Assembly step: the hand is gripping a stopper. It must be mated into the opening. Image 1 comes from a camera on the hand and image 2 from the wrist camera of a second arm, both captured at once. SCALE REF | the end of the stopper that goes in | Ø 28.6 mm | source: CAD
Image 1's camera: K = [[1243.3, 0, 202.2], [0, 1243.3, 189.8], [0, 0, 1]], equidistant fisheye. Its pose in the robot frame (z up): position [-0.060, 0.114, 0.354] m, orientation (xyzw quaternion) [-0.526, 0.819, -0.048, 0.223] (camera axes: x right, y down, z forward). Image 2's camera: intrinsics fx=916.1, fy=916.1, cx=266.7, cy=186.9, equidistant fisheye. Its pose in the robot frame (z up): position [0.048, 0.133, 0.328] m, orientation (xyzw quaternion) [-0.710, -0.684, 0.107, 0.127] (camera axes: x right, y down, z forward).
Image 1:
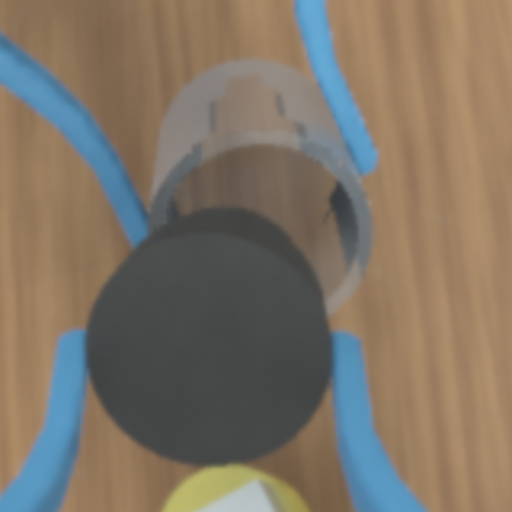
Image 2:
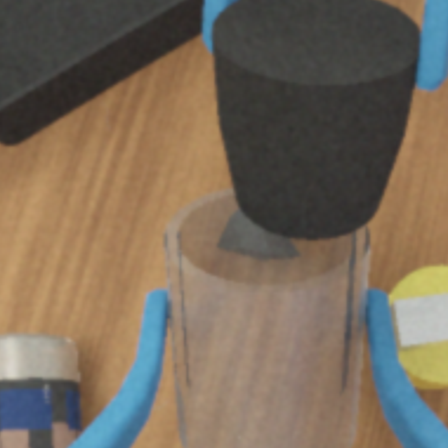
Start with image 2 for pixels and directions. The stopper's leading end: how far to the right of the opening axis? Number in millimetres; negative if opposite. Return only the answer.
+6.5

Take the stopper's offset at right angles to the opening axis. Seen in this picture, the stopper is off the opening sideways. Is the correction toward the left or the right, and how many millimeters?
Toward the left, 6.5 mm

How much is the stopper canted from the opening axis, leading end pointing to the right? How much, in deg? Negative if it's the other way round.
-2

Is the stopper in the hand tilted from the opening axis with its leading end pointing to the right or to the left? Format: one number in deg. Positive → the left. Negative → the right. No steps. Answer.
+2

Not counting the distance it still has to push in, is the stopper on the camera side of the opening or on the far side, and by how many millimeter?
On the far side, 2.2 mm.

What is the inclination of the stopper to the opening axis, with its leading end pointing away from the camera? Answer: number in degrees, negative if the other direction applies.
+9
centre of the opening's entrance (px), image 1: (260,238)
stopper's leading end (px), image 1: (225,285)
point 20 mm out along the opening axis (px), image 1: (265,294)
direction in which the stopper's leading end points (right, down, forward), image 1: [0.09, -0.22, 0.97]
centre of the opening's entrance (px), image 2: (267,233)
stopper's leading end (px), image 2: (308,192)
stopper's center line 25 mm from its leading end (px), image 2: (316,55)
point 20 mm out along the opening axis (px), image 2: (266,120)
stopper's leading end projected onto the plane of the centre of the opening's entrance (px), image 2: (307,227)
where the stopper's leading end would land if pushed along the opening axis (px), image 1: (225,267)

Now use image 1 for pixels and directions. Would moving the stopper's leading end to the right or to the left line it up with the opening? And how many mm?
right, 5.3 mm

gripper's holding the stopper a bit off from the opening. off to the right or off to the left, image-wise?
to the left
